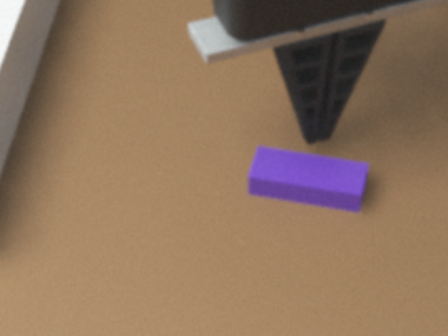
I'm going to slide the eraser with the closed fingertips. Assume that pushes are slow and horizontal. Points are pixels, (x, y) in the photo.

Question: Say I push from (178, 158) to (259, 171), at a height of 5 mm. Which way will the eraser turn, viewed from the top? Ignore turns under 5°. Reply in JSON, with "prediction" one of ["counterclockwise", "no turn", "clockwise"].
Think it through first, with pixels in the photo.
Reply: In the photo, it goes mostly right.
The center of mass is at (308, 179).
The push's line passes through the center of mass.
Pushing right, through the center of mass, slides it with almost no turn.
Answer: {"prediction": "no turn"}
